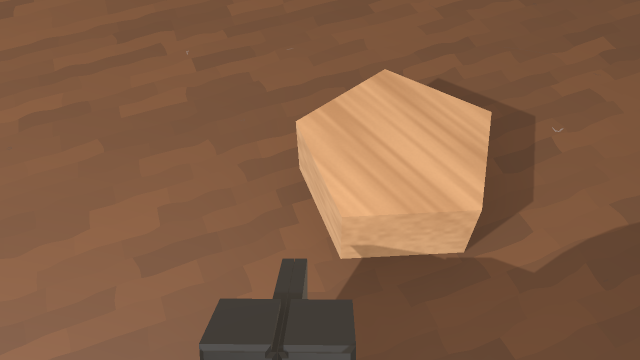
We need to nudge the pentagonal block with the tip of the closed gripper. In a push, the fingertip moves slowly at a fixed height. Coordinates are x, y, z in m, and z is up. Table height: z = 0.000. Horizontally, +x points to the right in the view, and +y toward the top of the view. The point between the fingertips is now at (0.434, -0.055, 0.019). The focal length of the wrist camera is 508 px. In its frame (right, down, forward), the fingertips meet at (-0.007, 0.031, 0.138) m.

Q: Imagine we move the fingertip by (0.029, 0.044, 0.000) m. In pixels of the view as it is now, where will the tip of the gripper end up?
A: (388, 164)

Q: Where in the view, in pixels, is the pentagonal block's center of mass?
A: (394, 165)

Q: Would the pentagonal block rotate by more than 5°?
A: No
